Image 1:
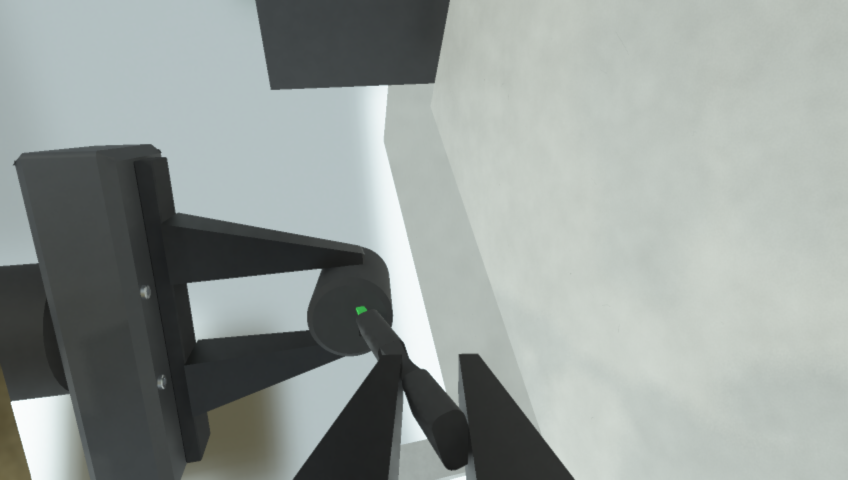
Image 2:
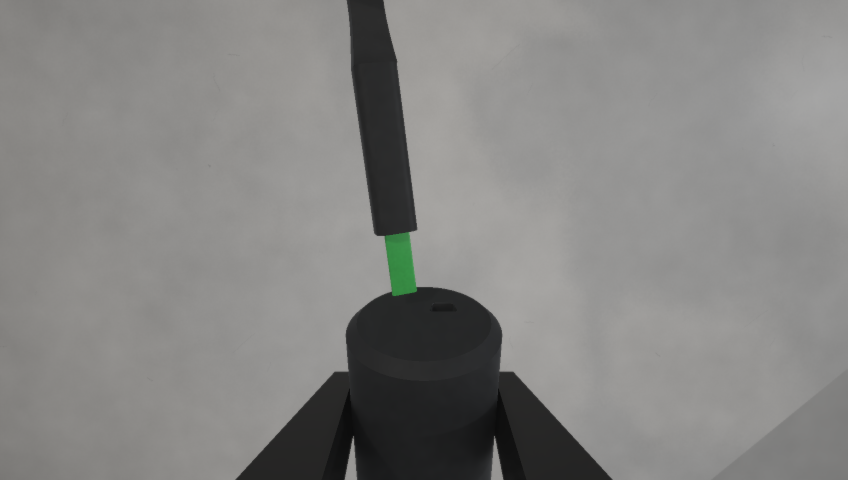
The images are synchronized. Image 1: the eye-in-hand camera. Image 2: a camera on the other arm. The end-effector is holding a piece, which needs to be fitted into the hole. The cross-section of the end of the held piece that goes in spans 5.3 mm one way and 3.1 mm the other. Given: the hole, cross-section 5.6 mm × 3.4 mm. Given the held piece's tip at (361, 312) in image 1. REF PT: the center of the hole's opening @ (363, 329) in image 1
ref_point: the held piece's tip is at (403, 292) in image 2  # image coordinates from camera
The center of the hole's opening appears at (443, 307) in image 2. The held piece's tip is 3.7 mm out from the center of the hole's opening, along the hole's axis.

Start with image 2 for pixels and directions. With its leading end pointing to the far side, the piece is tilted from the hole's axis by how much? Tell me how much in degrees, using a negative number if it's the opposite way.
-13

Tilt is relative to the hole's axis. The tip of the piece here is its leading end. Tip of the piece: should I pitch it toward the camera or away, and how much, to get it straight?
Away, 13°

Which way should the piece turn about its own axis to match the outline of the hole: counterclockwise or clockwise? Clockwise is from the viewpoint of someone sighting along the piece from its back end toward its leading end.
clockwise

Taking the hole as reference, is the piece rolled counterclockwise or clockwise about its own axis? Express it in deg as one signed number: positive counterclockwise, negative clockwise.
15

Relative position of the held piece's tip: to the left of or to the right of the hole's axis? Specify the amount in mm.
left, 8.4 mm

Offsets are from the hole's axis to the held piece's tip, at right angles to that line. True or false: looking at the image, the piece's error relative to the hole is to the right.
False

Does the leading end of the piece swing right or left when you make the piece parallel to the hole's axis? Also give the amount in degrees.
left, 7°

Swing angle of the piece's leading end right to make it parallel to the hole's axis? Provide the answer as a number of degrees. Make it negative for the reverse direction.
-7
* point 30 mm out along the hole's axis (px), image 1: (361, 371)
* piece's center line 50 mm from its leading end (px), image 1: (398, 362)
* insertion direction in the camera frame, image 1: [-0.10, -0.25, 0.96]
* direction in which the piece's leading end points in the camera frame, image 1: [-0.32, -0.11, 0.94]
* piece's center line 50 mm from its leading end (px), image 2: (370, 43)
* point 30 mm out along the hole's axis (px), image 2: (445, 170)
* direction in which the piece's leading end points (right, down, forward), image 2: [0.12, 0.98, 0.18]
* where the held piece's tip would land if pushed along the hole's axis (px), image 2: (403, 307)
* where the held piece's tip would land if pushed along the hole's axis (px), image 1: (362, 308)
